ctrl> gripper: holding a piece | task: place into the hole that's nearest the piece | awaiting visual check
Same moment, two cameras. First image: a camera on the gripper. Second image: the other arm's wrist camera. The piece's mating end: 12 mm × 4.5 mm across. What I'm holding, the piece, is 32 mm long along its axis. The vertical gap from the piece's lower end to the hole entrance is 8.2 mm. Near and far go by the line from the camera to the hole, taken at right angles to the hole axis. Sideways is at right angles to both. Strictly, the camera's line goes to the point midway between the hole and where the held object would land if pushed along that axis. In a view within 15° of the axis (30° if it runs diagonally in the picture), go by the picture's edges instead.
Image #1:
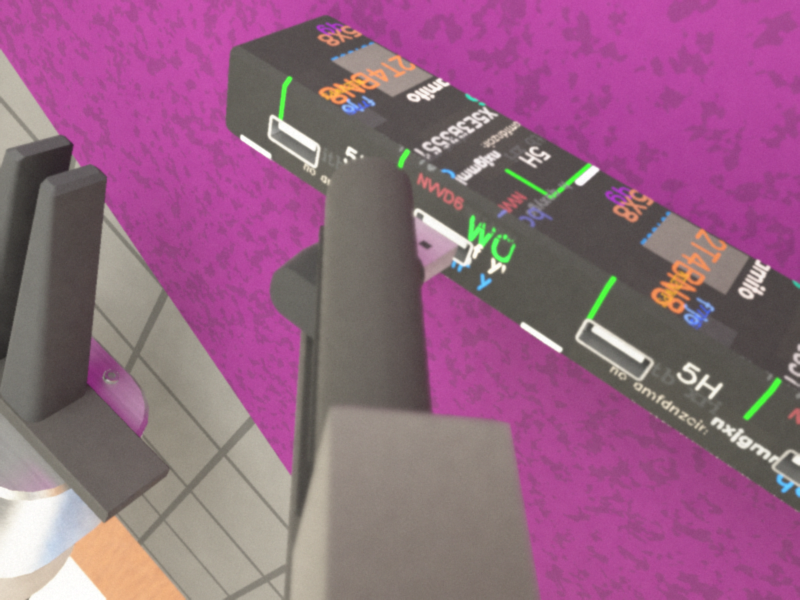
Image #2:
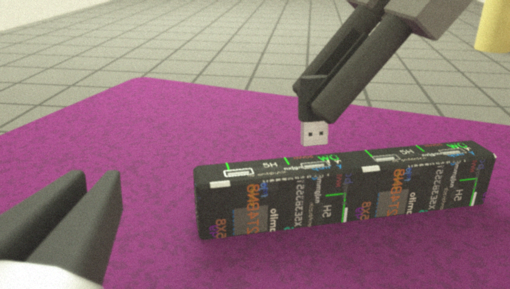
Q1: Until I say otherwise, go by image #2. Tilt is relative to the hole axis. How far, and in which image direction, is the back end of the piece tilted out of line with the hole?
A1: 4° to the left
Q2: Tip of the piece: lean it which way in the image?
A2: Left
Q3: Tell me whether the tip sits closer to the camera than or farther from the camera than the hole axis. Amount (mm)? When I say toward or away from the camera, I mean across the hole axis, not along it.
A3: Farther, 5.4 mm
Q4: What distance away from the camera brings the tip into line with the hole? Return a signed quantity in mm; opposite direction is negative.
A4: -5.4
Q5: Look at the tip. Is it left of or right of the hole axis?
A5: Left
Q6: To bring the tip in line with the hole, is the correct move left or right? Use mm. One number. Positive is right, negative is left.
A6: 1.2
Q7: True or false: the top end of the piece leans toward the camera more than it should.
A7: False
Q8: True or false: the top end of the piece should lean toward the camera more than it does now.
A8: True
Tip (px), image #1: (426, 236)
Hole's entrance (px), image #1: (440, 237)
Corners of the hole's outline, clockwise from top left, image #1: (417, 210), (471, 245), (464, 264), (411, 229)
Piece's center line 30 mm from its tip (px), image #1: (313, 302)
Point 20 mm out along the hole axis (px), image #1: (374, 288)
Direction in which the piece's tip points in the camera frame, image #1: [0.56, -0.37, 0.74]
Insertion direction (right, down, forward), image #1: [0.58, -0.48, 0.66]
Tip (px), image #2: (314, 144)
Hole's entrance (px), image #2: (315, 164)
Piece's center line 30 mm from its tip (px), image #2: (314, 80)
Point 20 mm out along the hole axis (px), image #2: (318, 125)
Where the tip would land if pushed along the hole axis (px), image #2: (313, 159)
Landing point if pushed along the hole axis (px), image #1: (452, 217)
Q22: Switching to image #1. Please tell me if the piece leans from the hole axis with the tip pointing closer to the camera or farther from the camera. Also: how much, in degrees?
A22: Farther, 7°
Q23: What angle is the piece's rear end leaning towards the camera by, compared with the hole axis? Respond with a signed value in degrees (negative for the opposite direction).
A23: 7
